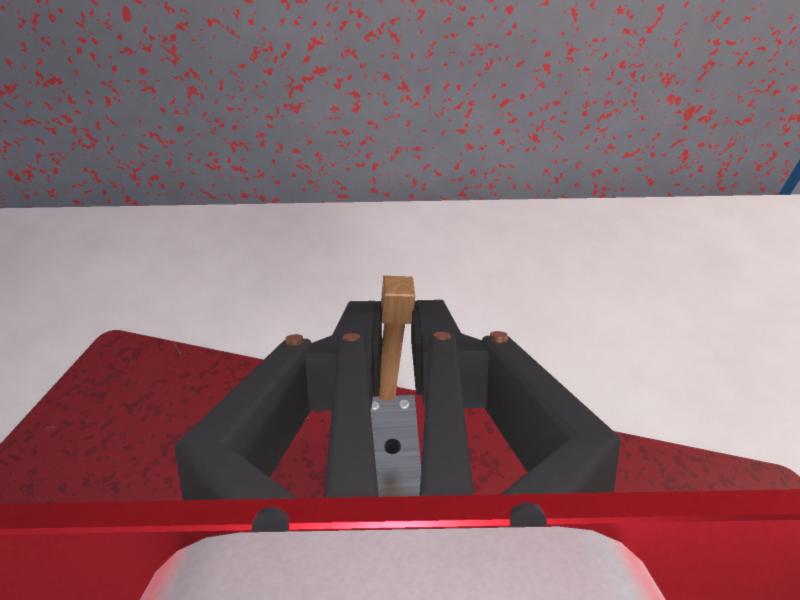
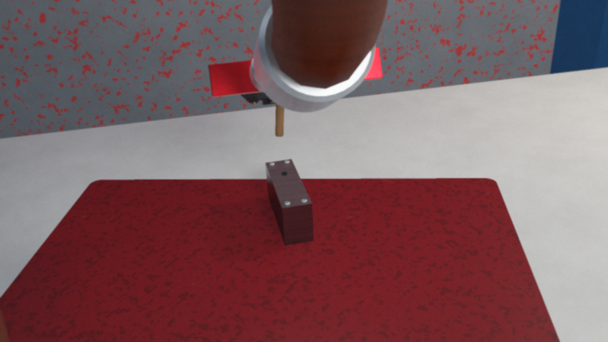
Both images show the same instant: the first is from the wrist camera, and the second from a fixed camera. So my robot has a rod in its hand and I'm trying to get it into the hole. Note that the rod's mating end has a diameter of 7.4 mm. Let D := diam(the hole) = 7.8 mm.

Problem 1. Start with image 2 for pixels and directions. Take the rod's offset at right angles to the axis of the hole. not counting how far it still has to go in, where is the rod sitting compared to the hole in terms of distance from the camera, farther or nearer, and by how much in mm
farther, 2 mm

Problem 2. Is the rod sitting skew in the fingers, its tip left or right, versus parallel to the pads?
Left

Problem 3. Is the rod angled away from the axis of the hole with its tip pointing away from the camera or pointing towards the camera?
Towards
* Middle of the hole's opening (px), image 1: (392, 446)
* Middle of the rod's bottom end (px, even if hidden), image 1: (386, 394)
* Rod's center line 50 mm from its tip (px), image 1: (397, 302)
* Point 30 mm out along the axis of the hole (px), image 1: (391, 409)
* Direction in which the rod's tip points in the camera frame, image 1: [-0.09, 0.74, 0.66]
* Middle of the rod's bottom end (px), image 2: (279, 135)
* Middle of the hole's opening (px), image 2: (284, 173)
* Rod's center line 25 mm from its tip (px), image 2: (279, 108)
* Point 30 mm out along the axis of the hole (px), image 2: (282, 143)
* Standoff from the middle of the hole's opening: 37 mm
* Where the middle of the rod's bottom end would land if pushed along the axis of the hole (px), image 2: (282, 172)
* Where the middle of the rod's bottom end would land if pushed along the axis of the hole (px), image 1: (388, 442)
